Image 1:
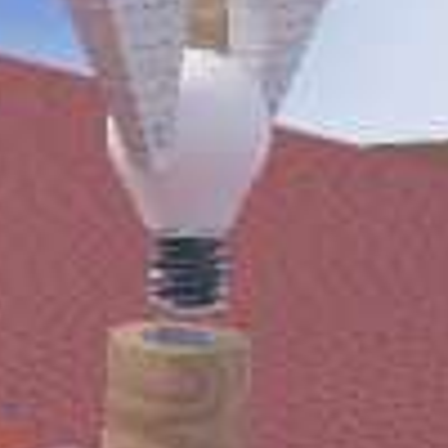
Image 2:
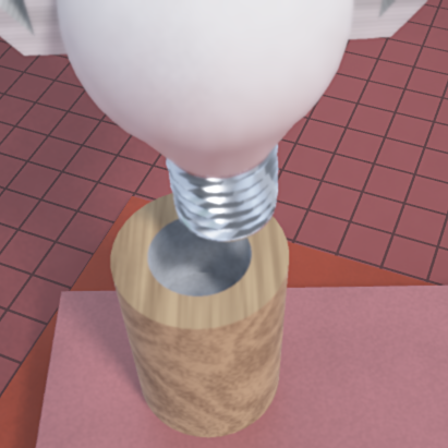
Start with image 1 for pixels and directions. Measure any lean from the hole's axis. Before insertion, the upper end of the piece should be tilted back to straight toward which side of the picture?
Right

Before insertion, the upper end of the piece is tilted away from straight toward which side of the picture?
Left

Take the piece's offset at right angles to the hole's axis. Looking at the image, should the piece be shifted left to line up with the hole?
Yes

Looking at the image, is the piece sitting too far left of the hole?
No

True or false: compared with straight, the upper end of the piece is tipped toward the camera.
False

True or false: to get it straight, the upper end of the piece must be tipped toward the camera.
True

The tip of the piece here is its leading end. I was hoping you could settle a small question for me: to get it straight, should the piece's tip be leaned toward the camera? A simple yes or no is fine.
No

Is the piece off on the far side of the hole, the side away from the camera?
No

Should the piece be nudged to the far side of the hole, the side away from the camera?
Yes

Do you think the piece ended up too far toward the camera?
Yes
